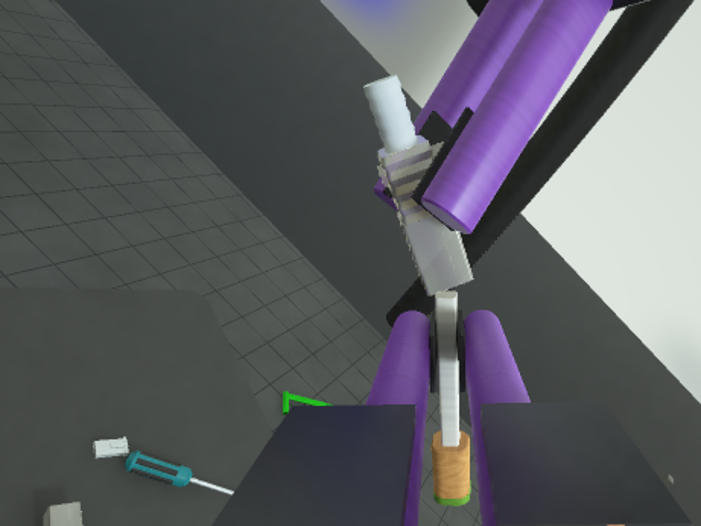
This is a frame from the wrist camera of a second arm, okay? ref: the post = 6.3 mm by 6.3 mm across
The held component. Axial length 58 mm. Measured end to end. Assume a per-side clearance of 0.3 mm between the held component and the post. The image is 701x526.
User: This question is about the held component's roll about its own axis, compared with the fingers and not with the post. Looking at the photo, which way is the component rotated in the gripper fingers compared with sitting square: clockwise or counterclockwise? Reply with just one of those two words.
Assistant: clockwise
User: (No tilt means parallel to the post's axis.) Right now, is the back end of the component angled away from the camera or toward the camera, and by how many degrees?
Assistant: Toward the camera, 6 degrees
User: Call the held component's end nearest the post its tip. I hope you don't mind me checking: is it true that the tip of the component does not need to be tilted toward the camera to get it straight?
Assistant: No
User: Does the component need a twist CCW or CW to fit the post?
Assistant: It needs a 17° twist CW.
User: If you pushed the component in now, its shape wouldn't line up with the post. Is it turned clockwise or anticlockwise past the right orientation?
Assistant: It's turned anticlockwise past it.
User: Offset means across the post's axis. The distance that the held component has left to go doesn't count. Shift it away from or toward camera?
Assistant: Toward
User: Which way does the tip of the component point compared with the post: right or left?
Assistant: Right
